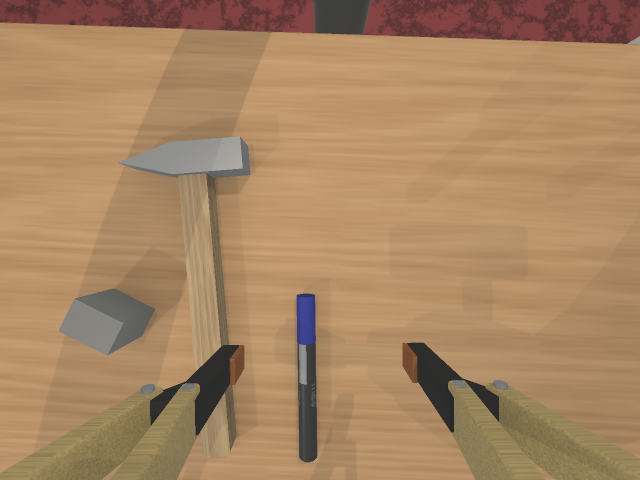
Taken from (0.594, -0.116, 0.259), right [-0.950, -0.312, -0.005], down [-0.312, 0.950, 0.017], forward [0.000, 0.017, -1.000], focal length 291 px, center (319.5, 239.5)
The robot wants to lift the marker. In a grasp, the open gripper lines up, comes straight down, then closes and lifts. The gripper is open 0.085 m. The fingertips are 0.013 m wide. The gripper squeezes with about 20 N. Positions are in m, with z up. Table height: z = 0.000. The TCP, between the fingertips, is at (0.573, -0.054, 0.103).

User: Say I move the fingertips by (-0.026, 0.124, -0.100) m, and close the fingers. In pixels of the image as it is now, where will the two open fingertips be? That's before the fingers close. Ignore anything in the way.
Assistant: (259, 450) and (354, 449)

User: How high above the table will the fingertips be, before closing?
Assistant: 0.003 m

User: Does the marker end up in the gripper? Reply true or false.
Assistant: true

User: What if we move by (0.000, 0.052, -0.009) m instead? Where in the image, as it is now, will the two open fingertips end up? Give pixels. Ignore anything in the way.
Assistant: (220, 435) and (369, 434)

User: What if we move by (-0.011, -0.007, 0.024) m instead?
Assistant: (257, 371) and (443, 369)

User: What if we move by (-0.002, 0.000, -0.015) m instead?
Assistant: (254, 346) and (397, 344)

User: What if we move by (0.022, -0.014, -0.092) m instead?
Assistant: (253, 287) and (352, 286)

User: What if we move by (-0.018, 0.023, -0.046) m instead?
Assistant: (276, 367) and (398, 366)

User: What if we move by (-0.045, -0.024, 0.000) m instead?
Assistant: (337, 341) and (495, 339)

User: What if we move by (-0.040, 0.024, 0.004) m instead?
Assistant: (300, 426) and (461, 425)

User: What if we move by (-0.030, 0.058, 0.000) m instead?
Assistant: (264, 475) and (421, 473)
